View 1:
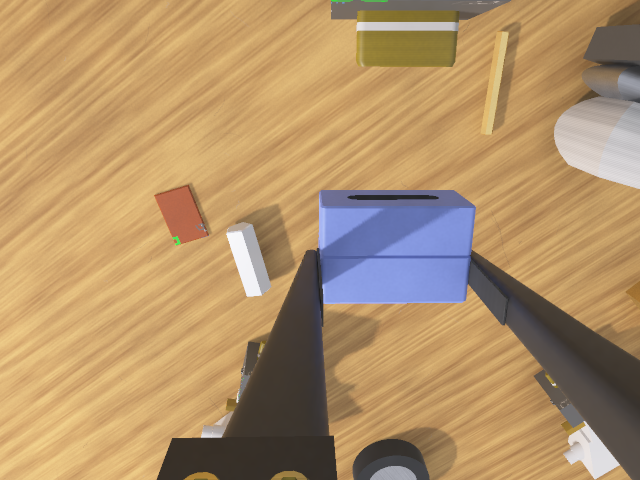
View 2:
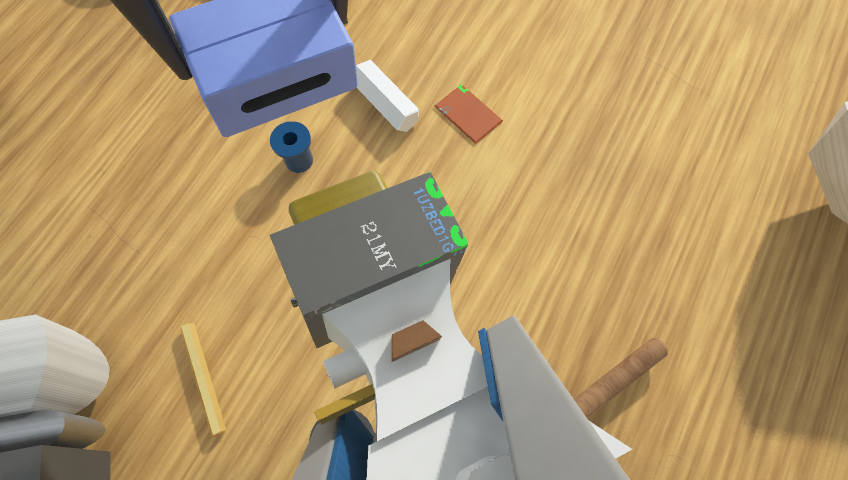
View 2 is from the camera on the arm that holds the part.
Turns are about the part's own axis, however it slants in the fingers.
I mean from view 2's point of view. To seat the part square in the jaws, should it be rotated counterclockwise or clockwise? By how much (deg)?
counterclockwise, 24°
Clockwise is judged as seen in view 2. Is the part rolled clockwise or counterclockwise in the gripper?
clockwise
